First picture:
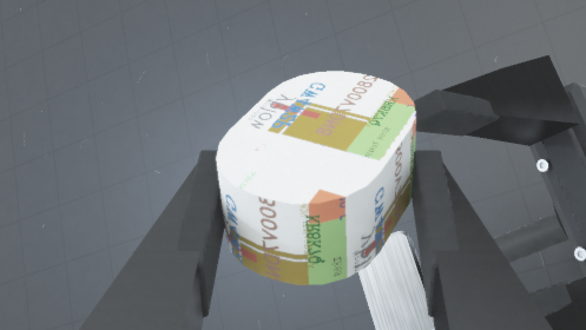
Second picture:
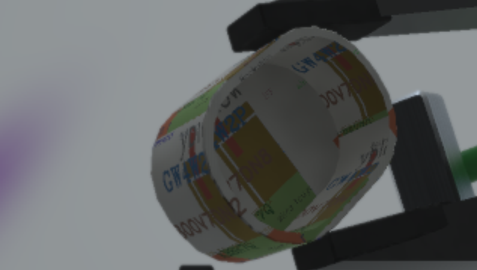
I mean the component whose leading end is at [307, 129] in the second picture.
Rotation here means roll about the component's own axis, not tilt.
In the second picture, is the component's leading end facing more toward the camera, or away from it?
Toward
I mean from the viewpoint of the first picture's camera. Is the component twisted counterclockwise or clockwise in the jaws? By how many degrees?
Clockwise, 26 degrees
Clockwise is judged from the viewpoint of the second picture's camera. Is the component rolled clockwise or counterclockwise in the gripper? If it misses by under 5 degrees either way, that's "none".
Counterclockwise
